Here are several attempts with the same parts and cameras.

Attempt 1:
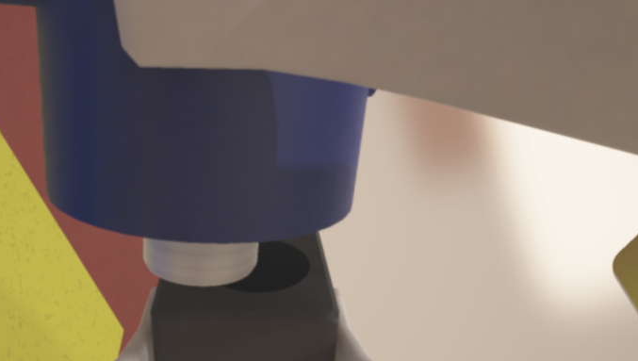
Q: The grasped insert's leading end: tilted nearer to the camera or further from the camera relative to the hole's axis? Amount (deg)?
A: 6 degrees nearer
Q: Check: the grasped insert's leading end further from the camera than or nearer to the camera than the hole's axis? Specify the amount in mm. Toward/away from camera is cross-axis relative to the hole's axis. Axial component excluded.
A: 7 mm nearer
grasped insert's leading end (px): (200, 261)
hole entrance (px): (256, 263)

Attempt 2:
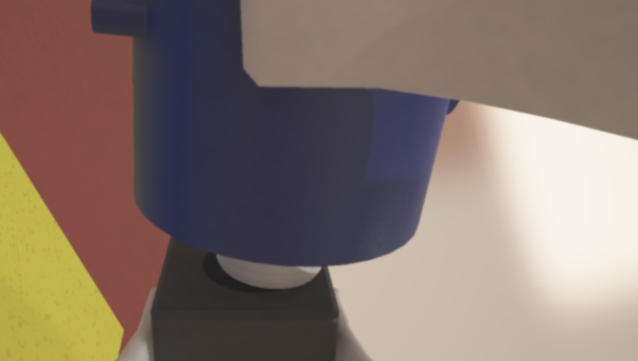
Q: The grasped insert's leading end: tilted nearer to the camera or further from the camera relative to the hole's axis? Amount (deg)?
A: 1 degree further
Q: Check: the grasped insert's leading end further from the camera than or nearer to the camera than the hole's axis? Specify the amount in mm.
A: 1 mm nearer
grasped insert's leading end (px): (268, 260)
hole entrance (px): (256, 263)

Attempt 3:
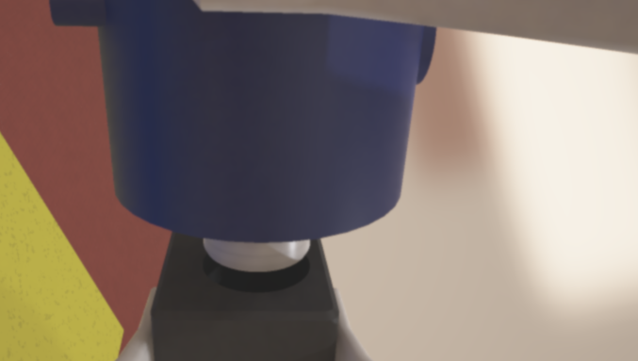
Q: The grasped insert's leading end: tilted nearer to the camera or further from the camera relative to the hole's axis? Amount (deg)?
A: 0 degrees
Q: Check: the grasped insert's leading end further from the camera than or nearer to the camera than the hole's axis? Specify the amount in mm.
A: 0 mm
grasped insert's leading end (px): (256, 245)
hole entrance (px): (256, 263)

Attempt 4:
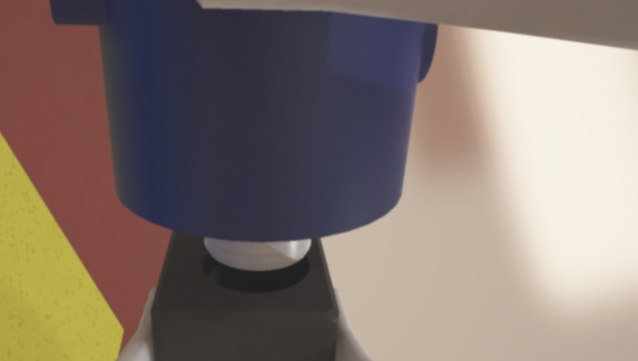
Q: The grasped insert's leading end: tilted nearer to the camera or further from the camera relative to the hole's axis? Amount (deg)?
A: 0 degrees
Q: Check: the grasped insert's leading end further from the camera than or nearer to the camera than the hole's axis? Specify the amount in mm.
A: 0 mm
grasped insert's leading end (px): (257, 244)
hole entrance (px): (256, 263)

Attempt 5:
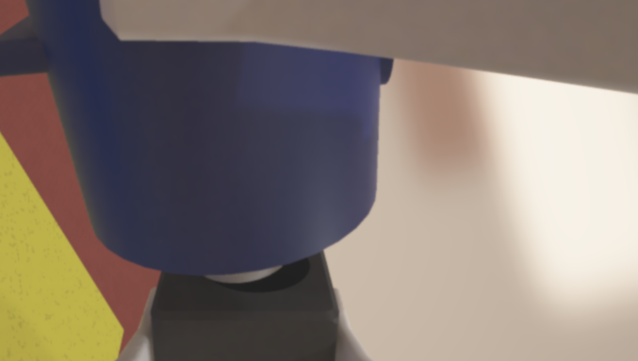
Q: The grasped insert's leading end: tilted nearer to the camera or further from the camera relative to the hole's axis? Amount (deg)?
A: 7 degrees further
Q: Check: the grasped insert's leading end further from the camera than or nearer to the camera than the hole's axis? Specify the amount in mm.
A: 0 mm
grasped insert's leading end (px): (240, 251)
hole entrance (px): (256, 263)
